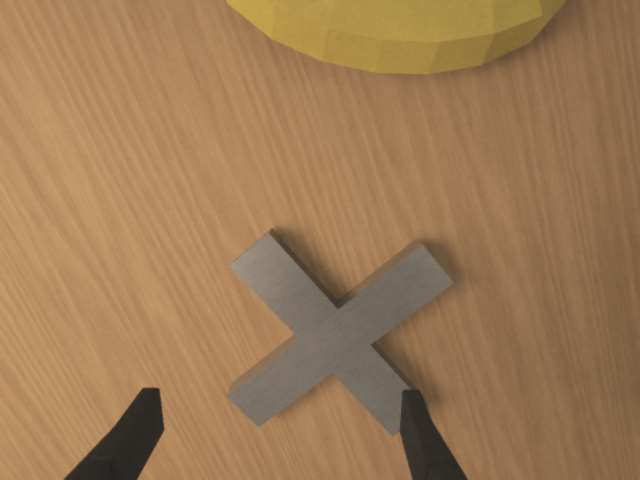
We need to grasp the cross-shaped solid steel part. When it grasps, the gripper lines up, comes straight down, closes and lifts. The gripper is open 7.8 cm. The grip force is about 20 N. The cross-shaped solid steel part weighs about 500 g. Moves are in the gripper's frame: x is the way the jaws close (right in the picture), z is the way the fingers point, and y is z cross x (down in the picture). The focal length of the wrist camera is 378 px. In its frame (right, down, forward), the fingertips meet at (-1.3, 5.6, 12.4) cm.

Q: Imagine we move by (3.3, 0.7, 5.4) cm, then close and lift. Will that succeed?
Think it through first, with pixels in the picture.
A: Open fingertips: (281, 344) and (447, 345)
Their height above the table: 2.0 cm
Way in: clear.
Between the pads: nothing. They close 0.9 cm short of it.
Answer: No.

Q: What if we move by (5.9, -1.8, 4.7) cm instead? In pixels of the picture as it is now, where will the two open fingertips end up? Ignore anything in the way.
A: (337, 301) and (516, 302)

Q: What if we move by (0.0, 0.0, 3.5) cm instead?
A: (196, 352) and (384, 353)

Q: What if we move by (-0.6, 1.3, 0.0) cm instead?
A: (148, 442) and (379, 444)

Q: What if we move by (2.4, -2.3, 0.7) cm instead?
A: (237, 334) and (473, 335)

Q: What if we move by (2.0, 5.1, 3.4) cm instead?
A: (250, 454) and (424, 455)

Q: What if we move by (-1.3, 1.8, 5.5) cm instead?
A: (186, 363) and (349, 365)
